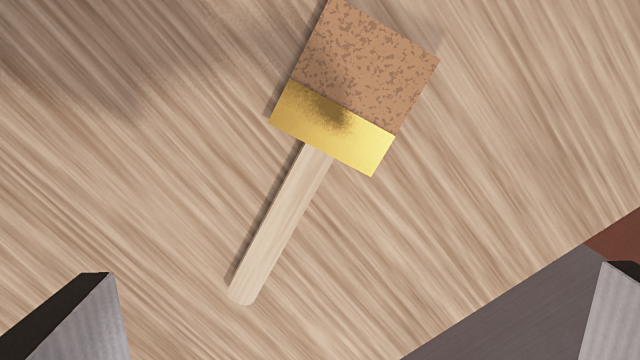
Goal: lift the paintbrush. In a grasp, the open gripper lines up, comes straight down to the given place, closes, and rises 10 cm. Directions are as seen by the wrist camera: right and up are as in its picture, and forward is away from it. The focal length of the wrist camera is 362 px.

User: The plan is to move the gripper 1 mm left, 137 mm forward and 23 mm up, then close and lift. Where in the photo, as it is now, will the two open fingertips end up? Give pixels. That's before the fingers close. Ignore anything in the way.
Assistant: (251, 189) and (414, 186)

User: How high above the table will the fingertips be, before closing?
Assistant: 7 mm

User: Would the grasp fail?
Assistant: No.

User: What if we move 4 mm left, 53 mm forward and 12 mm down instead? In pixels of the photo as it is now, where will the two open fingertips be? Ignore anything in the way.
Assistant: (194, 297) and (466, 291)

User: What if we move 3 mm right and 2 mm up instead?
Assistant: (138, 316) and (602, 304)

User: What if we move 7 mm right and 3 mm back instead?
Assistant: (154, 330) and (637, 317)
